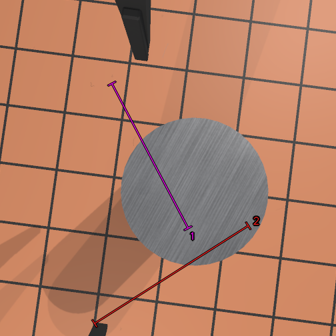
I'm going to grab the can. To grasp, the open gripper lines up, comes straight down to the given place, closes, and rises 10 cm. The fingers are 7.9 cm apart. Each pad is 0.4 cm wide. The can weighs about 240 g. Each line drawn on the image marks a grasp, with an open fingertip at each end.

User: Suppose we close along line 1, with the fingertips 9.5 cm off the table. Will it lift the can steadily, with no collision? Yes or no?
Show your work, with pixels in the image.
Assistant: Open fingertips: (111, 83) and (188, 228)
Way in: a finger hits the can at (198, 247).
Answer: No
